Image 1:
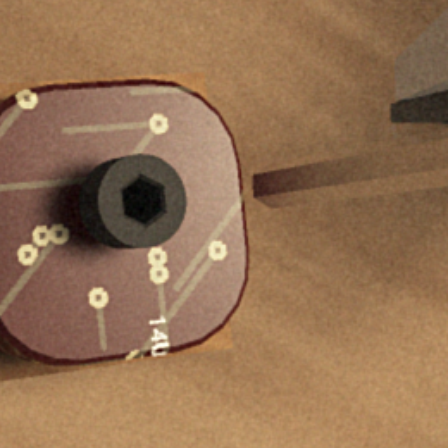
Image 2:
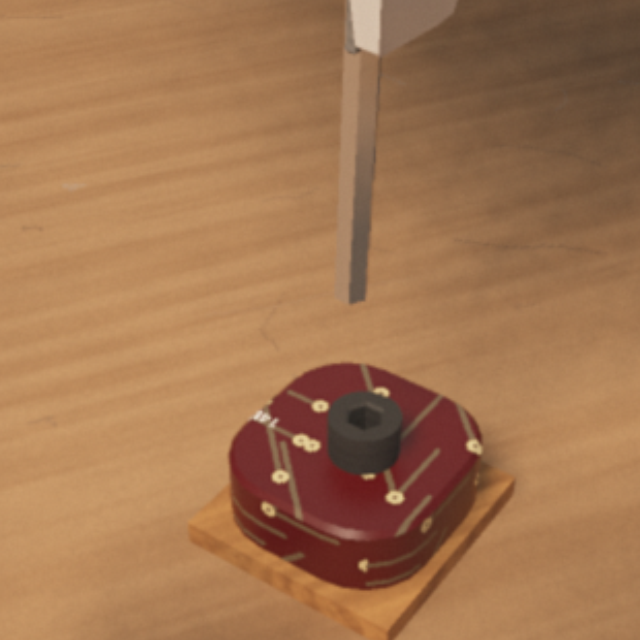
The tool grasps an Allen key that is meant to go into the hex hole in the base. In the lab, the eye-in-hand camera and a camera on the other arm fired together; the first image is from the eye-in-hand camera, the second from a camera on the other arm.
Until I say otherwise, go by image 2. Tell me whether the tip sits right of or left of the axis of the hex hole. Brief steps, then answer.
Tip at (350, 295), hex hole at (365, 415)
Gap along the axis ≈ 19.1 mm
Pushed straight in, it lands at (347, 432)
Its miss has a component of 16.9 px left
Scale that way ≈ 8.87 px/mm
Offset = 16.9 / 8.87 = 1.9 mm
Answer: Left

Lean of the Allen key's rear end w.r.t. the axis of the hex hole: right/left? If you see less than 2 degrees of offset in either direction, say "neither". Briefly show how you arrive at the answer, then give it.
Tip at (350, 295)
20 mm back along its center line: (359, 120)
If it were straight, that would be at (355, 120)
The difference has a component of 4.4 px right
At about 10.9 px/mm, that's 4.4 / 10.9 = 0.4 mm
Its rear end leans asin(0.4 / 20) = 1° that way, so its tip points left
Answer: neither

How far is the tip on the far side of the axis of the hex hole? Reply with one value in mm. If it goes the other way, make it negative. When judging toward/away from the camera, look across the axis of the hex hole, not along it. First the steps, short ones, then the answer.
Image 2: tip at (350, 295), hex hole at (365, 415)
Image 1: tip at (269, 186), hex hole at (143, 200)
Let g be the gap along the axis, d the offset away from image 2's camera, and s the offset to the right in image 2
s ≈ -1.9 mm
In image 2 it looks 12.2 mm out along the axis: 0.74 g + 0.67 d + 0.01 s = 12.2
In image 1 it looks 10.1 mm out along the axis: 0.36 g - 0.8 d - 0.47 s = 10.1
Solving: g = 19.1 mm, d = -2.9 mm
Answer: -2.9

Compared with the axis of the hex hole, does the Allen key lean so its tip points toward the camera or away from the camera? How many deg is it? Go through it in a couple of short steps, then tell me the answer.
If it were straight, the Allen key would be seen about 53° from end-on
It's seen about 53° from end-on
Its rear end leans 53 - 53 = 0°
Answer: 0 degrees
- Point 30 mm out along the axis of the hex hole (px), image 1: (292, 180)
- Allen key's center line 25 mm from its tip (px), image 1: (432, 159)
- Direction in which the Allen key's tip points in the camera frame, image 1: [-0.42, 0.00, 0.91]
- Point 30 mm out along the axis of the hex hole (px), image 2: (373, 188)
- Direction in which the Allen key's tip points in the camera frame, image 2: [-0.02, 0.74, 0.68]
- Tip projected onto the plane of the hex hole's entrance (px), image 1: (178, 198)
